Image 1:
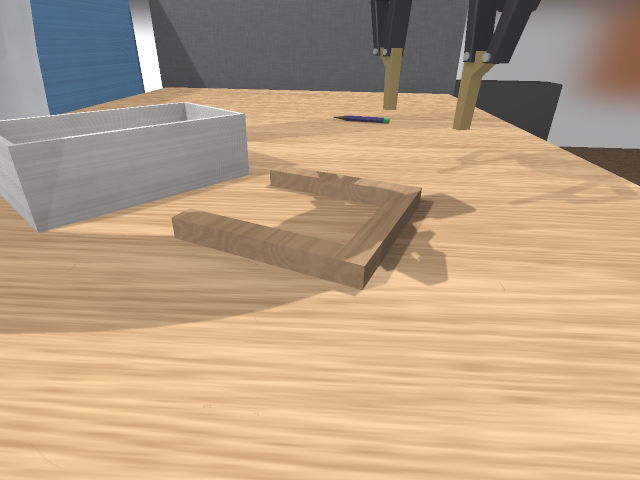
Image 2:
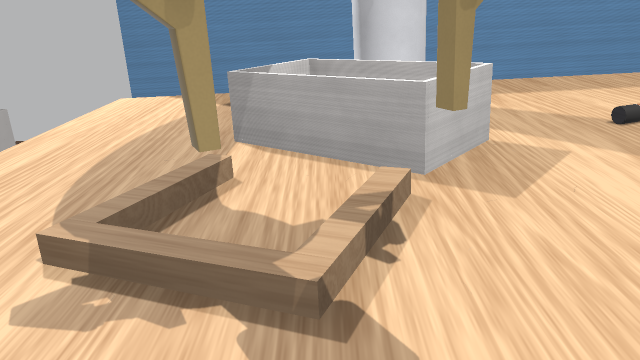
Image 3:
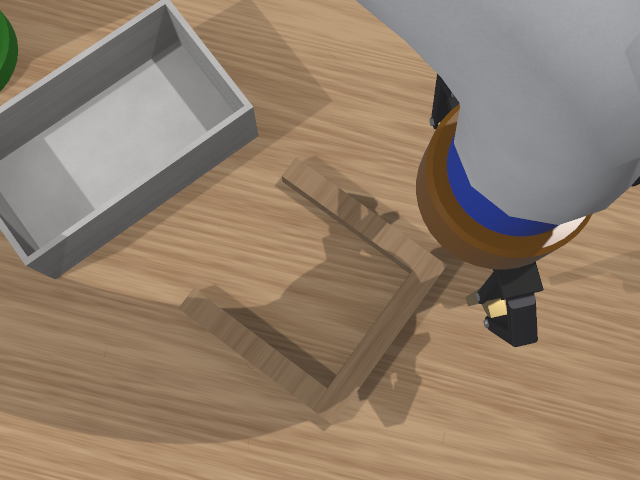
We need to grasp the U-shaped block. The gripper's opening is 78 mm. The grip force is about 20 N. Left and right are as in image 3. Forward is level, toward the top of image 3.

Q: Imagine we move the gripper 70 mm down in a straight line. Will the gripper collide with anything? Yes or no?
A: Yes
